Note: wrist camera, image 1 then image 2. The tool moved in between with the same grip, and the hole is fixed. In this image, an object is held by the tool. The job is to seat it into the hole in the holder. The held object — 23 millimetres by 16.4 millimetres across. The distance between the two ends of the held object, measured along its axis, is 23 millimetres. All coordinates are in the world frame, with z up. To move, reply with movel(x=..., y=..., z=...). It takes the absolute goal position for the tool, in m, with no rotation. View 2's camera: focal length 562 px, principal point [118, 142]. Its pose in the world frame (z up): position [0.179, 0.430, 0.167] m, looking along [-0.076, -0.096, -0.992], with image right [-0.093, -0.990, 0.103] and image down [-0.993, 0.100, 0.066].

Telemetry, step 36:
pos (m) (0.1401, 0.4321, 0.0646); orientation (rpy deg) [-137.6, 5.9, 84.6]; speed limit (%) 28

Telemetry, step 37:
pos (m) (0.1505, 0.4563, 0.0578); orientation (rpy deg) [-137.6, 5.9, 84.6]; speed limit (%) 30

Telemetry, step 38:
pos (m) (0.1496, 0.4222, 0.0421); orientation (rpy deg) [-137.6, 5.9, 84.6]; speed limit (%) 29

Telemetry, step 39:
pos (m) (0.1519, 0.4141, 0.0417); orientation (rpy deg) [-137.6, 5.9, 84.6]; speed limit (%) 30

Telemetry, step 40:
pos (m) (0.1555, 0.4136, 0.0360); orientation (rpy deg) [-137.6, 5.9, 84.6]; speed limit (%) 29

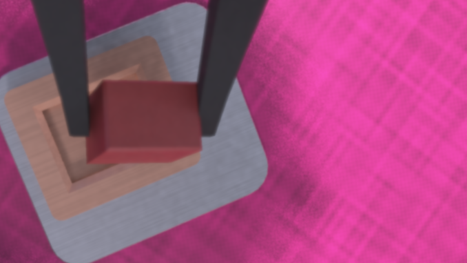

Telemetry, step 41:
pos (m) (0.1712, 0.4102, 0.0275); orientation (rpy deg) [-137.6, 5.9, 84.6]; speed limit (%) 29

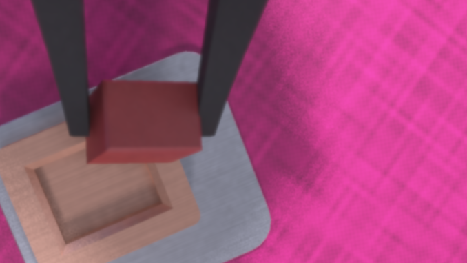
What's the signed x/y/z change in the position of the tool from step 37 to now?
(0.0207, -0.0461, -0.0303)
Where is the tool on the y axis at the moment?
0.4102
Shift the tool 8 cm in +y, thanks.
movel(x=0.1712, y=0.4902, z=0.0275)
